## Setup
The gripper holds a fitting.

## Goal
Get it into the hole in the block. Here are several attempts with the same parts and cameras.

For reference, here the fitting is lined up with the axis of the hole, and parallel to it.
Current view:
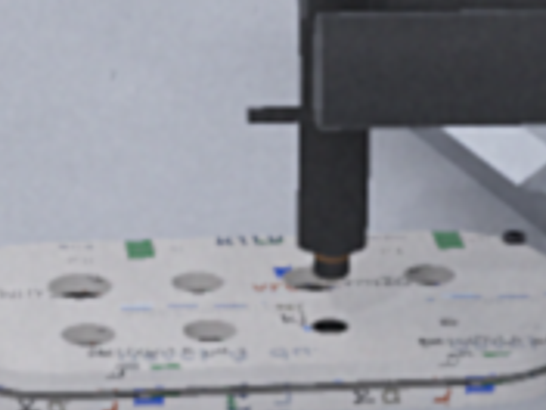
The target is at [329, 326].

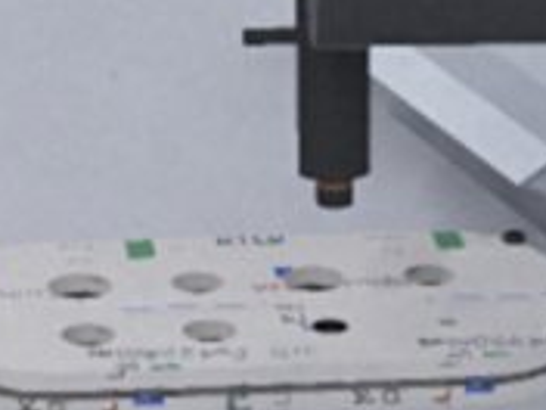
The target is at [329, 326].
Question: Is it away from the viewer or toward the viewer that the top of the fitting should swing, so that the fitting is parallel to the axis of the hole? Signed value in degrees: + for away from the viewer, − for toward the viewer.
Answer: -5
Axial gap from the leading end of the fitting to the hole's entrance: 24.8 mm

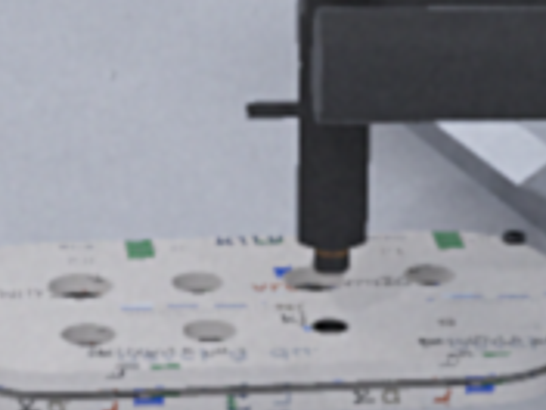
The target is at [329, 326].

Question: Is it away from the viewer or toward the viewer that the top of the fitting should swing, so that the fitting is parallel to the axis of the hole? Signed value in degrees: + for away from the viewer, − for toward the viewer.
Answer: 0
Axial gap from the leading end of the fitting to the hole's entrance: 10.5 mm

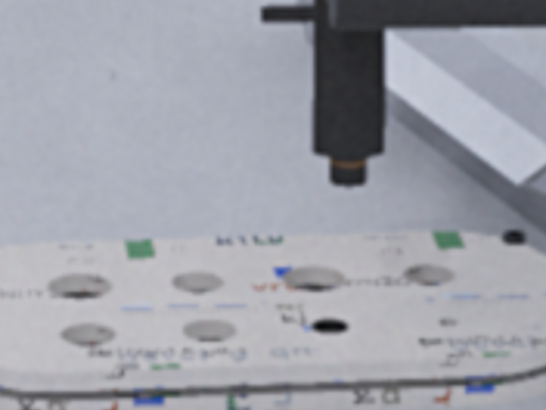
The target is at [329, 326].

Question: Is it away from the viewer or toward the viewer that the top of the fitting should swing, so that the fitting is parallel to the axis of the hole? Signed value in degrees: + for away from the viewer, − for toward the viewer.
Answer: -6
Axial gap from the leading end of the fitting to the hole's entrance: 25.9 mm
